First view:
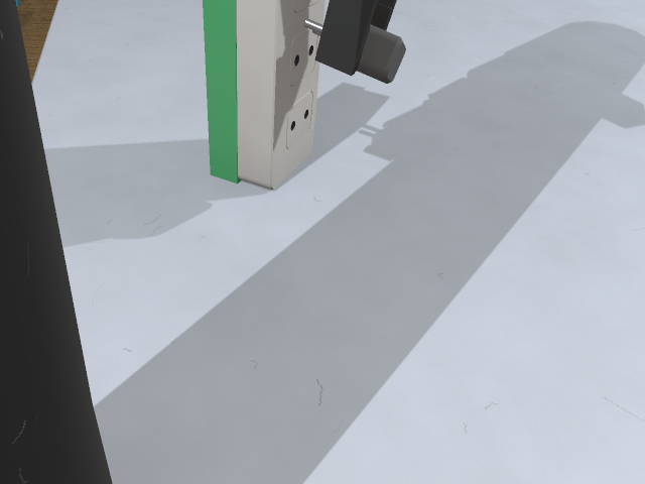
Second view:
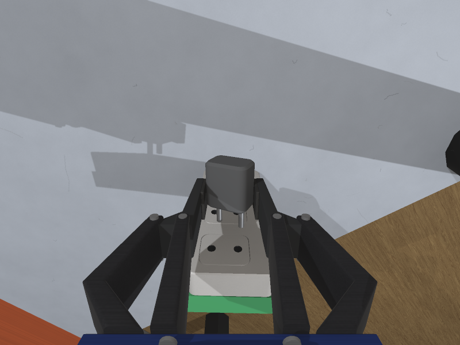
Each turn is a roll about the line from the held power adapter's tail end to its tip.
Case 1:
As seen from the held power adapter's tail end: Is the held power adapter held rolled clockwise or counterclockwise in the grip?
Clockwise
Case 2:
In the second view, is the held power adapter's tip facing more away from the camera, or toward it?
Away
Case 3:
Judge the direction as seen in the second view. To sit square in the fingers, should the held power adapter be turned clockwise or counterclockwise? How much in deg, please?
Counterclockwise, 26 degrees
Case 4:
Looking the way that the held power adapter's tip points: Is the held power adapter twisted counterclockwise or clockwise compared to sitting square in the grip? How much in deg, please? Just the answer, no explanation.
Clockwise, 26 degrees
